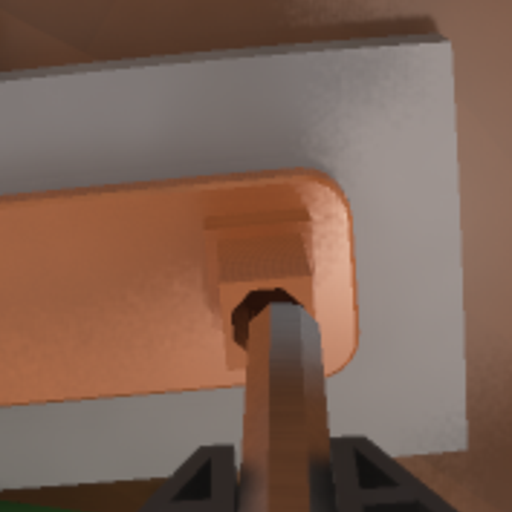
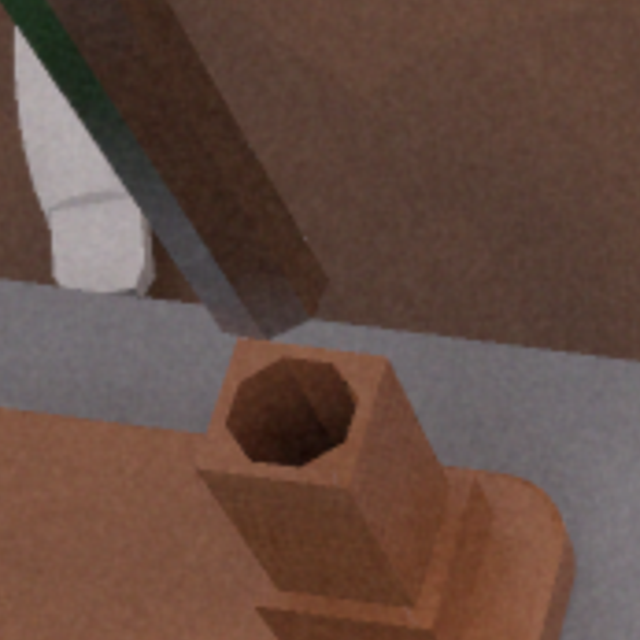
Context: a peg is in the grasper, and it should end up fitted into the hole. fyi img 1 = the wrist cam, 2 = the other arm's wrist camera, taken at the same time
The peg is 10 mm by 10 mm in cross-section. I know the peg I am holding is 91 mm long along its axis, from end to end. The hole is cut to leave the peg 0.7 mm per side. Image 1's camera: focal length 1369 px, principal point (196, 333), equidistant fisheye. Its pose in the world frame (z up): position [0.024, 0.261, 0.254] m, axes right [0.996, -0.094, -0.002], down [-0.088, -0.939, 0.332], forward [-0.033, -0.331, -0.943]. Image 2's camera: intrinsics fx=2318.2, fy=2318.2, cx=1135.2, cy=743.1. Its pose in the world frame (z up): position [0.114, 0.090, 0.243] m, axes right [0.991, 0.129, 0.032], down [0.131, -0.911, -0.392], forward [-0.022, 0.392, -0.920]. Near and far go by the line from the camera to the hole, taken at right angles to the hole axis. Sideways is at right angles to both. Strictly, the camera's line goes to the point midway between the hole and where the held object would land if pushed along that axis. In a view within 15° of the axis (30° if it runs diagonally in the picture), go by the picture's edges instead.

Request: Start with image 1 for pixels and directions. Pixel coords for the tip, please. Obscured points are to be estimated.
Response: (283, 336)
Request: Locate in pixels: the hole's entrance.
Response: (269, 323)
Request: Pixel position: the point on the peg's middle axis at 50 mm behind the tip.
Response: (285, 489)
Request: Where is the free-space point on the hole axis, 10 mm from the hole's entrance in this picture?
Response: (272, 346)
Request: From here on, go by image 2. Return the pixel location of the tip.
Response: (268, 292)
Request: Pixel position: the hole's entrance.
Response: (292, 411)
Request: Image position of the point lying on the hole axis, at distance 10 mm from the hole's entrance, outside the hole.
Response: (258, 352)
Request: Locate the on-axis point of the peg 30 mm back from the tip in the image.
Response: (123, 60)
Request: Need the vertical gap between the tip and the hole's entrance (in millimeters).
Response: 15.1 mm
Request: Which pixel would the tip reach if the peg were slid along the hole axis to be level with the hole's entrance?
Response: (318, 384)
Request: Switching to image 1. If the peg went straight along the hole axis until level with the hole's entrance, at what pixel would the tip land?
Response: (278, 303)
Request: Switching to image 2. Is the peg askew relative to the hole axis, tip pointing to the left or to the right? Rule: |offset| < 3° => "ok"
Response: ok
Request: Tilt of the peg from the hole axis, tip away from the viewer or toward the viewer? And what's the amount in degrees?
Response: Toward, 2°
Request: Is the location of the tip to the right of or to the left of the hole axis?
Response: Right
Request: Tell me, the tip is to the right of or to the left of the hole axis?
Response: Right
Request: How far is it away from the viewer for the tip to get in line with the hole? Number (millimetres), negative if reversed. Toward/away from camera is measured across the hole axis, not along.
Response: -1.4
